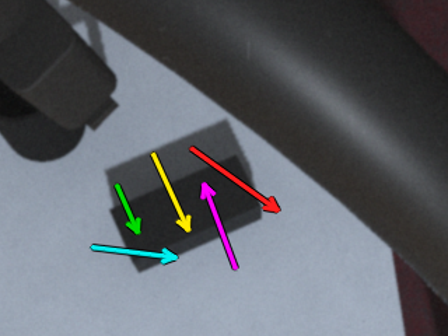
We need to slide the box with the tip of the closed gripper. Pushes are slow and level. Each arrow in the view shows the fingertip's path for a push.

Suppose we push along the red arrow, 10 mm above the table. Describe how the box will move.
It slides, and turns clockwise by about 45° (seen from above).
